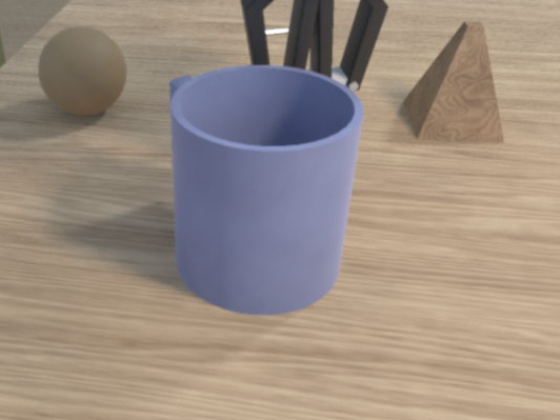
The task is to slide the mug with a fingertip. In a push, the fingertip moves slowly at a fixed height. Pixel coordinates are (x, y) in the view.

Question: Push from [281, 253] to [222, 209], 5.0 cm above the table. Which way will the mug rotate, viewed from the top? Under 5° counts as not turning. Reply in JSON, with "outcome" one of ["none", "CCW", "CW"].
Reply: {"outcome": "CW"}

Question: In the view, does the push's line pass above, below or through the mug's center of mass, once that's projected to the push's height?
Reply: Below it

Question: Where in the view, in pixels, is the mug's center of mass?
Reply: [252, 192]

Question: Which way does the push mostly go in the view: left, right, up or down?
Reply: left
